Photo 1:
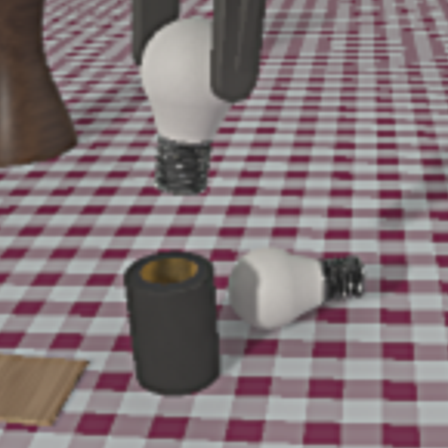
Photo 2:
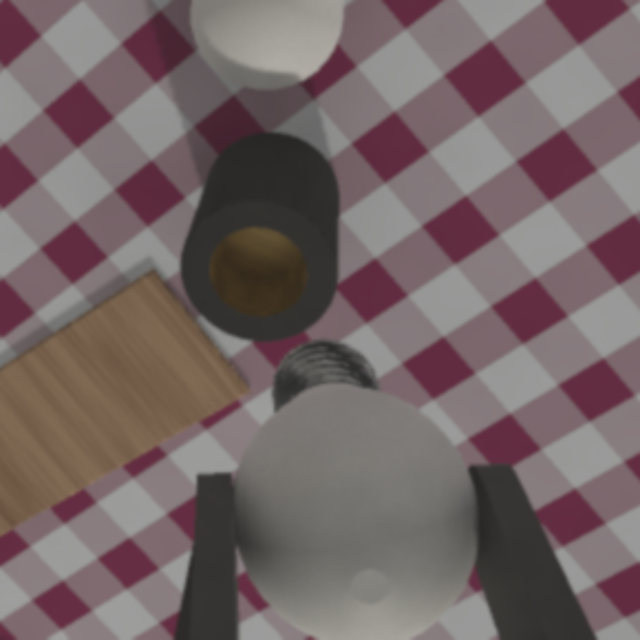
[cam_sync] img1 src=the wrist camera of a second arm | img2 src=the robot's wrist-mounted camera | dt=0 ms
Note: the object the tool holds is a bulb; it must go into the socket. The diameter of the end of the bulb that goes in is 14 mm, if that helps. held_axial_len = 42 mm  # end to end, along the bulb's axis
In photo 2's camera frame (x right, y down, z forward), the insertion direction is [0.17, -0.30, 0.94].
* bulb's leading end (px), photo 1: (179, 186)
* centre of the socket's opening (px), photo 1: (168, 270)
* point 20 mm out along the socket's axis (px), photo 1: (162, 202)
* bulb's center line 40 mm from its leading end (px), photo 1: (199, 27)
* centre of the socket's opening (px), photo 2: (258, 272)
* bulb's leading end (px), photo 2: (324, 386)
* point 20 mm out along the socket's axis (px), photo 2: (246, 336)
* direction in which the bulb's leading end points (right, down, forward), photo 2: [0.06, -0.18, 0.98]
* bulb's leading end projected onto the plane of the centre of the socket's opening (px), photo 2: (327, 289)
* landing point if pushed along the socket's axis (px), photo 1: (187, 286)
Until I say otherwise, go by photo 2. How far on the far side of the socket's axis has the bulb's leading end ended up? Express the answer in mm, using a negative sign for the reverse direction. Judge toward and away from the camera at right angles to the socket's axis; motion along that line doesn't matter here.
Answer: 1
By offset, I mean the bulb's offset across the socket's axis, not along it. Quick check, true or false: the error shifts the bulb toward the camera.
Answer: False
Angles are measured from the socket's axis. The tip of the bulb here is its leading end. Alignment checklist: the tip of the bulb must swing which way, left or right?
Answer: right
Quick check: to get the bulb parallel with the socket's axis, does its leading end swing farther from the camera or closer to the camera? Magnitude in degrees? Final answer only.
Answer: closer, 7.8°
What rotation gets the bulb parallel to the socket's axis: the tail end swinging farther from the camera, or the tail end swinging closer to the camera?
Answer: farther
